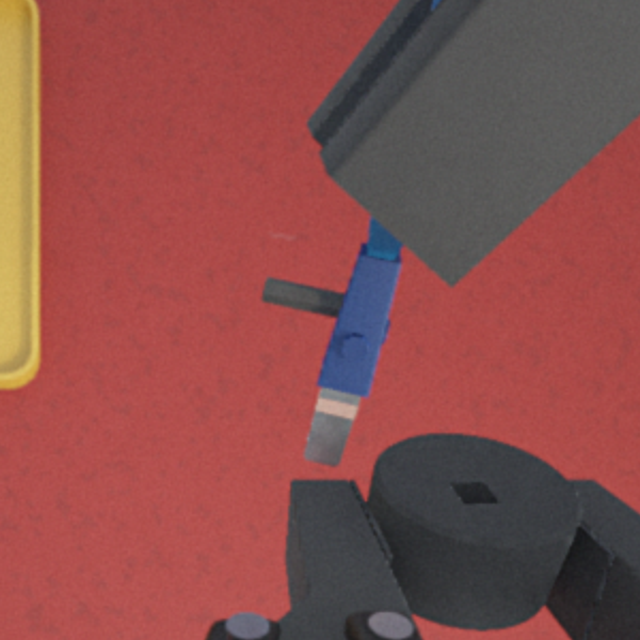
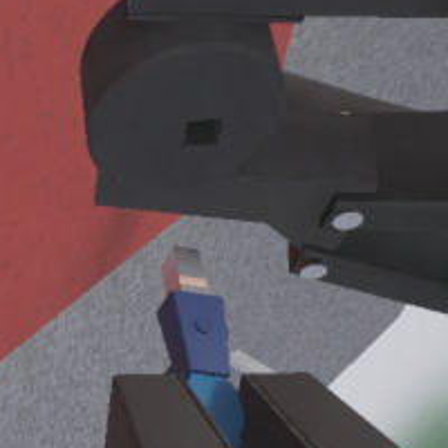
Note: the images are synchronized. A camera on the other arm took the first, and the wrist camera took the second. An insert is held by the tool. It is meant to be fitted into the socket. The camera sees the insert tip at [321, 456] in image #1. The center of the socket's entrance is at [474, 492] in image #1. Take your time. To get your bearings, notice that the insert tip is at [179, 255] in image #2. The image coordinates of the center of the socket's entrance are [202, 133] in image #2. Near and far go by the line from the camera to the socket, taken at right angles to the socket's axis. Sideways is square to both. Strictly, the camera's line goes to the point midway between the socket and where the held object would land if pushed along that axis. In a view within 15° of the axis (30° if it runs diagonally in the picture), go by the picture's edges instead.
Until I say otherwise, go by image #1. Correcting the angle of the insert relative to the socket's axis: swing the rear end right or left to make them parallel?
Left
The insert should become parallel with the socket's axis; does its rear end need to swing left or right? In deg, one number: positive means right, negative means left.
-6
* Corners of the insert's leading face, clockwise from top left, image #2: [173, 245], [195, 248], [184, 264], [163, 261]
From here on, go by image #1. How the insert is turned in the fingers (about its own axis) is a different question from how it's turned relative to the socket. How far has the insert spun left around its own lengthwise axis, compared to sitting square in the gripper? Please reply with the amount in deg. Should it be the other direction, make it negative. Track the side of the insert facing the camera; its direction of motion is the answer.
11
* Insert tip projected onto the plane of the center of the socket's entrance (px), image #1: [316, 493]
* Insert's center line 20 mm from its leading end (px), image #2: [196, 343]
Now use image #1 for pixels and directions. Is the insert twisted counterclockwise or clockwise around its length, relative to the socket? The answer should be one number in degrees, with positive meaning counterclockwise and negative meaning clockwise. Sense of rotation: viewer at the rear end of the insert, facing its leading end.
-20
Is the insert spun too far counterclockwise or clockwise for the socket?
Clockwise
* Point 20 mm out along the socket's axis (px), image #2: [222, 236]
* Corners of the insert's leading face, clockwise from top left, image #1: [308, 446], [337, 453], [334, 467], [305, 460]
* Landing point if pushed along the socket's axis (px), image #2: [175, 228]
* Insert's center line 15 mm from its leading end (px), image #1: [351, 353]
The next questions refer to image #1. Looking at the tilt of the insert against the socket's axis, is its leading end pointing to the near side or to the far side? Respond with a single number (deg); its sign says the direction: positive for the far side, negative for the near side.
-3
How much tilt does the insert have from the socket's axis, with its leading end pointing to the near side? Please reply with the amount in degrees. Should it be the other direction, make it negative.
3
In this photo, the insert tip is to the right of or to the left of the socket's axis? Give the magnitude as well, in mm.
Left, 20.9 mm
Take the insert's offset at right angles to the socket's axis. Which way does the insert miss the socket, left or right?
left
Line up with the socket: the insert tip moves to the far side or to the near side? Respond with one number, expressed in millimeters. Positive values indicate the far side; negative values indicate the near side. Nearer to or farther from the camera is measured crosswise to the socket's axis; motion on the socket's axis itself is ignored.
8.6
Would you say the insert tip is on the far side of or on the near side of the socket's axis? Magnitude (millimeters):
Near side, 8.6 mm
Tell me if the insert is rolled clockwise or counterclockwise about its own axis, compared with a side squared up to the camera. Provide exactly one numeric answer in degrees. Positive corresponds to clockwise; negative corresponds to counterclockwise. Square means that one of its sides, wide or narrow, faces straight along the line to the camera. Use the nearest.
-3
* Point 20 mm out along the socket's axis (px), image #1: [515, 361]
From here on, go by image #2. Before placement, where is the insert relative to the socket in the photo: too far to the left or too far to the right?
It's too far to the left.
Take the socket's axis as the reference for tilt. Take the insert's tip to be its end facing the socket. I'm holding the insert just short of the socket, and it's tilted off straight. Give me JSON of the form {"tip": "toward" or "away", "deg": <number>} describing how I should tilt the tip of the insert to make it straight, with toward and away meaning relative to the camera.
{"tip": "toward", "deg": 7}
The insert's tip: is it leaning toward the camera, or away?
away
